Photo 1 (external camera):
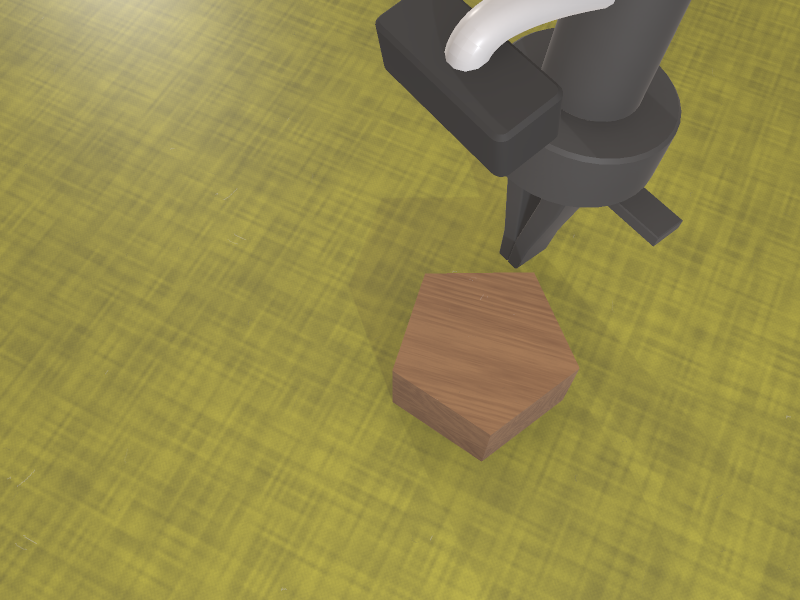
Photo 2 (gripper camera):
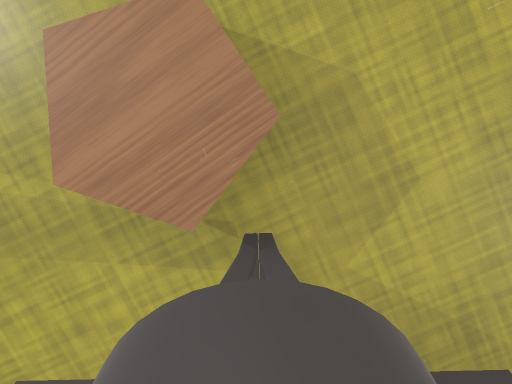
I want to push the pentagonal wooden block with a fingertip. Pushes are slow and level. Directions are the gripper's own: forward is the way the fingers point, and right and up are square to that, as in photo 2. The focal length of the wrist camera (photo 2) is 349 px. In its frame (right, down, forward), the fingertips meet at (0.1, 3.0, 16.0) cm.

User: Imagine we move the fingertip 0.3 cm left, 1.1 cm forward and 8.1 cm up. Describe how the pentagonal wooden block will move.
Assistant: It slides, and turns counterclockwise by about 35° (seen from above).

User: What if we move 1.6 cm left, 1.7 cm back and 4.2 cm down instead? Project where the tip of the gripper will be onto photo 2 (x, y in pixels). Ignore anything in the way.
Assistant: (226, 359)
